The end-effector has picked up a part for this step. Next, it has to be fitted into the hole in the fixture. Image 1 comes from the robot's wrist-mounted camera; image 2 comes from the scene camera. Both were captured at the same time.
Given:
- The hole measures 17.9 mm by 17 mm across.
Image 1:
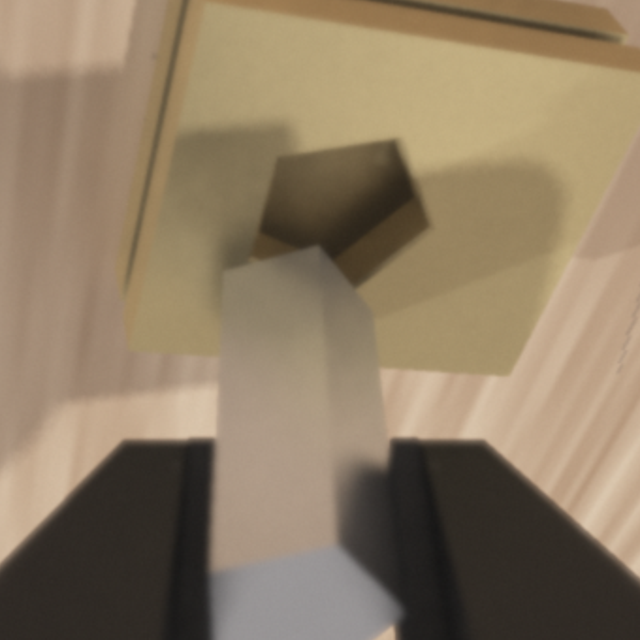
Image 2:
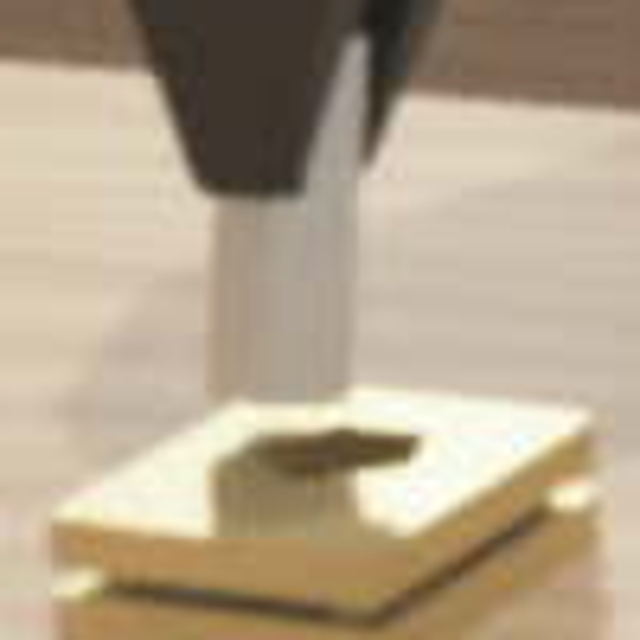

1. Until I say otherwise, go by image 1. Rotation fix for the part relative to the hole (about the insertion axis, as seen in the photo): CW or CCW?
CW
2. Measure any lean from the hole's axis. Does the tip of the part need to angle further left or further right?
Further left
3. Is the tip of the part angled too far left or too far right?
Too far right
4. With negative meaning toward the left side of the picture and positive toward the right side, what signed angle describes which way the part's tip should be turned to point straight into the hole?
-9°
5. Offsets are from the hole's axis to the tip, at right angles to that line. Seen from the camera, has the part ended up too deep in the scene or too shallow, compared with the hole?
Too deep
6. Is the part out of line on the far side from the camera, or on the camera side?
On the far side from the camera, 6 mm.
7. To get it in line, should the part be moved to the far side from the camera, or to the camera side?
To the camera side, 6 mm.
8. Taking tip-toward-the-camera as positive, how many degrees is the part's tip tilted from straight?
-6 degrees
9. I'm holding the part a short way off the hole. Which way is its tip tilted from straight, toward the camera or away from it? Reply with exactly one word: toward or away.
away
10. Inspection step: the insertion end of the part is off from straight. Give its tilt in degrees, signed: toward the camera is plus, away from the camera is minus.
-6°
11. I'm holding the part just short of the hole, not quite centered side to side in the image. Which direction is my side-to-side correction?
Rightward.
